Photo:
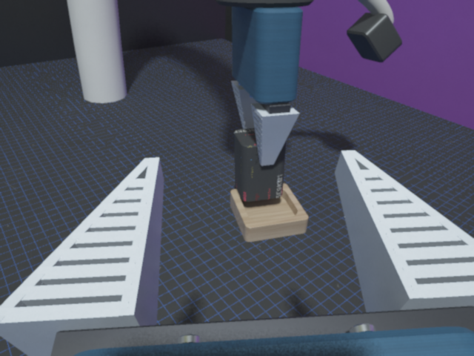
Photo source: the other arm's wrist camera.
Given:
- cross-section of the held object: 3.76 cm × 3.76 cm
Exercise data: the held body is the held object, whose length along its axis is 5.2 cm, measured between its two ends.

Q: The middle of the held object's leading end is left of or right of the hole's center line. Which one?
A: left

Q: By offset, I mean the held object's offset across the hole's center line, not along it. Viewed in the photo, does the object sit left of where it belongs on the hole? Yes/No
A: Yes

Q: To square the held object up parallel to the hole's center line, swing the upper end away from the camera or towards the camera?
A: towards

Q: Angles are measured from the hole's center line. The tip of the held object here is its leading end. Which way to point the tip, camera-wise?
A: Away from the camera.

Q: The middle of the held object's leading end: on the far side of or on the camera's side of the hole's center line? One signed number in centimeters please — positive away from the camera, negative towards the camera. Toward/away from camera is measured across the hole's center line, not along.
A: 1.72

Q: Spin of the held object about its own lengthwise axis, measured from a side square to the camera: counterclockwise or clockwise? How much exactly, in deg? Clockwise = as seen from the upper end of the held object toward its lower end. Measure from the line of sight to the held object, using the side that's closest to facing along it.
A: 17 deg counterclockwise

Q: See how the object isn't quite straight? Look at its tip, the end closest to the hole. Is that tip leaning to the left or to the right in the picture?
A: Right

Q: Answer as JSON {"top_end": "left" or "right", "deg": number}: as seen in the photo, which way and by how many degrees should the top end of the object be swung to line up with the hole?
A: {"top_end": "right", "deg": 3}

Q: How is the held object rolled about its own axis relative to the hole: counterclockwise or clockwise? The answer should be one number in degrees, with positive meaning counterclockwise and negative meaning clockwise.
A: -2

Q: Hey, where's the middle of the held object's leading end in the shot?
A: x=257, y=189

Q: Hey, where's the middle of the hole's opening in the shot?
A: x=268, y=203

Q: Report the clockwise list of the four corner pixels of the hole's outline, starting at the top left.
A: x=237, y=192, x=282, y=186, x=301, y=215, x=251, y=222

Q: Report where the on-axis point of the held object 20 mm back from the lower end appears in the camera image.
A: x=258, y=169

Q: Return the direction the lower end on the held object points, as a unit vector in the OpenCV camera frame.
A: [0.00, 0.88, 0.48]

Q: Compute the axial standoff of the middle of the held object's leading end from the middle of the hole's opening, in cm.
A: 0.18

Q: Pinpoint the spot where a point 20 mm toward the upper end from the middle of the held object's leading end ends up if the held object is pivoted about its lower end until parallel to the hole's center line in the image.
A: x=259, y=170

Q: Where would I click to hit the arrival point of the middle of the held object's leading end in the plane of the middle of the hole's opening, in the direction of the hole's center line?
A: x=257, y=191
